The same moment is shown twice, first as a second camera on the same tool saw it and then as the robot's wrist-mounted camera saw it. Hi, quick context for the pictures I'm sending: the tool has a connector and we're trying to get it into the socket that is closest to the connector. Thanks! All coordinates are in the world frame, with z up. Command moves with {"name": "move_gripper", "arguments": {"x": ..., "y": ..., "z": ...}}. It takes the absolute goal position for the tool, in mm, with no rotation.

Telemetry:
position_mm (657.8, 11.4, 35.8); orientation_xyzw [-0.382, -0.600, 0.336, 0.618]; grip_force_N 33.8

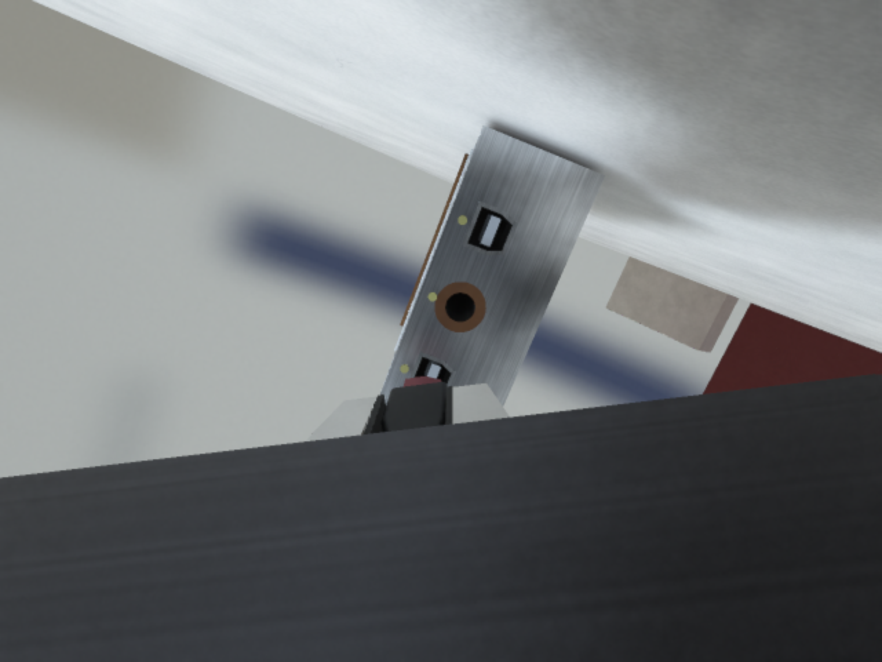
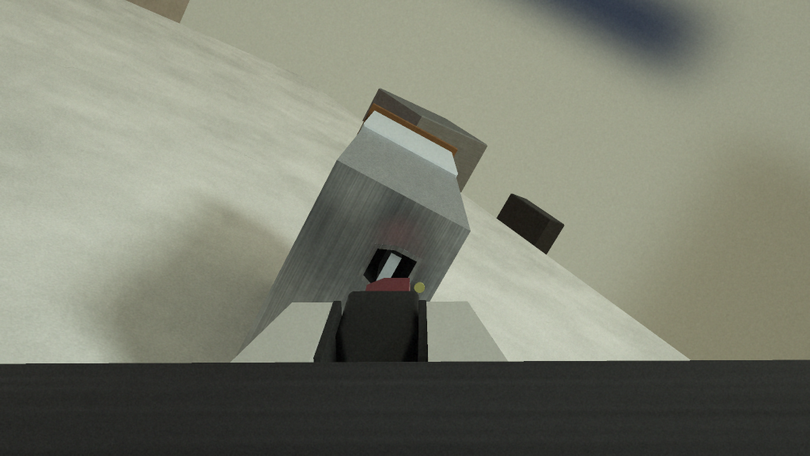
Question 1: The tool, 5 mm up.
{"name": "move_gripper", "arguments": {"x": 657.8, "y": 11.4, "z": 40.8}}
